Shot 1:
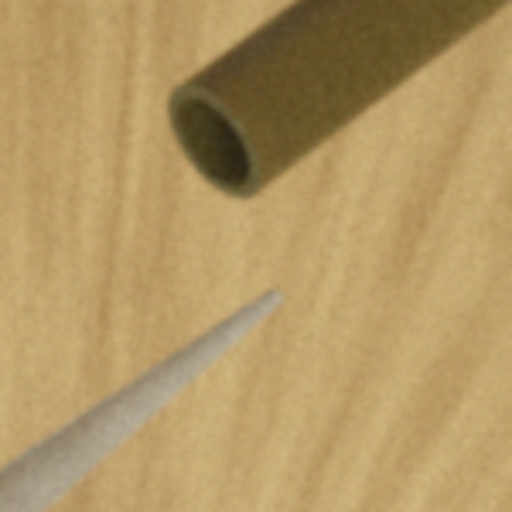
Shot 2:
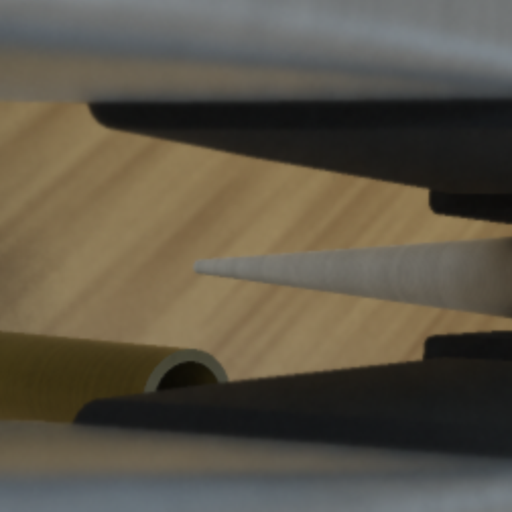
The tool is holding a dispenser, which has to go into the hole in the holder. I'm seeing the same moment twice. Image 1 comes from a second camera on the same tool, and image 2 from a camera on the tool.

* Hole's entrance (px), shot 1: (213, 143)
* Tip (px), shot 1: (276, 295)
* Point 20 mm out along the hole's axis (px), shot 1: (30, 279)
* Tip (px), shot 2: (199, 266)
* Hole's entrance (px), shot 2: (187, 402)
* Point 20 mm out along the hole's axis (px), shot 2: (315, 419)
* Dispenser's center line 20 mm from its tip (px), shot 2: (329, 271)
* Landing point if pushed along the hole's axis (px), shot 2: (190, 266)
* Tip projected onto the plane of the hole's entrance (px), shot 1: (290, 284)

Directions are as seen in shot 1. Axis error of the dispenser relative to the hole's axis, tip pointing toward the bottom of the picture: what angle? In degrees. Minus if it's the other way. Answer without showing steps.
0

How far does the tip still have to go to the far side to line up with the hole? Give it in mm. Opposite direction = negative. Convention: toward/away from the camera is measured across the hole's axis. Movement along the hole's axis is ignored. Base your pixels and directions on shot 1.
-5

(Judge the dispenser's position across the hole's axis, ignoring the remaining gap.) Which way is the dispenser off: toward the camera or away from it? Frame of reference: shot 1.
Away from the camera, 5 mm.
